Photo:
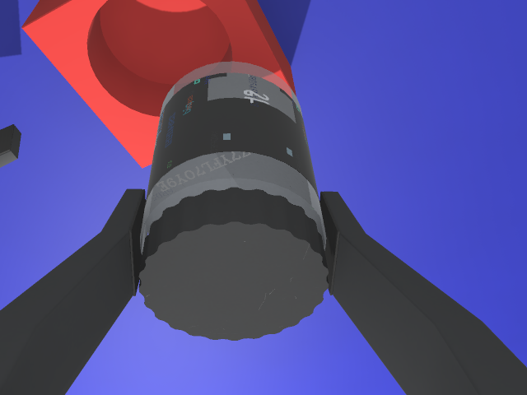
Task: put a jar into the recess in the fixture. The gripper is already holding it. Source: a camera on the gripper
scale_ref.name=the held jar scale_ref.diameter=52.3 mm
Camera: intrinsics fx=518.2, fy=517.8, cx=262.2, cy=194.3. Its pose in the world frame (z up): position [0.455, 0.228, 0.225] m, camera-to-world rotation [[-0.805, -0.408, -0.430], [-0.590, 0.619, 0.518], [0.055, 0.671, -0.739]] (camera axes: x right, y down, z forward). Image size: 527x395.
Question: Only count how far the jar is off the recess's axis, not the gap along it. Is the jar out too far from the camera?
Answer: Yes
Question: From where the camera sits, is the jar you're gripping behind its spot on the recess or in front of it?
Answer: Behind
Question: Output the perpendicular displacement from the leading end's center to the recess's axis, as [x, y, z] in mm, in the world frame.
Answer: [30.3, 2.8, 0.0]
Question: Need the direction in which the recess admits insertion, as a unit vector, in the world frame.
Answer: [0.00, 0.00, -1.00]
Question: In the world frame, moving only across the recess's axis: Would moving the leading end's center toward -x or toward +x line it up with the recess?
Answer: +x
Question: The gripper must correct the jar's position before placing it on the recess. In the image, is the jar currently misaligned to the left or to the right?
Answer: To the right
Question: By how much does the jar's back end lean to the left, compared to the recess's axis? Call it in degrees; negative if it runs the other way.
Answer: 0.0
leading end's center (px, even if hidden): (231, 123)
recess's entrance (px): (161, 57)
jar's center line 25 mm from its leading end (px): (232, 165)
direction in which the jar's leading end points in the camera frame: [-0.05, -0.67, 0.74]
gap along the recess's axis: 22.7 mm
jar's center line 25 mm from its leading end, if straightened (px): (232, 165)
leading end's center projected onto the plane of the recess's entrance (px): (231, 91)
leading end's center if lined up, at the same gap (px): (155, 88)
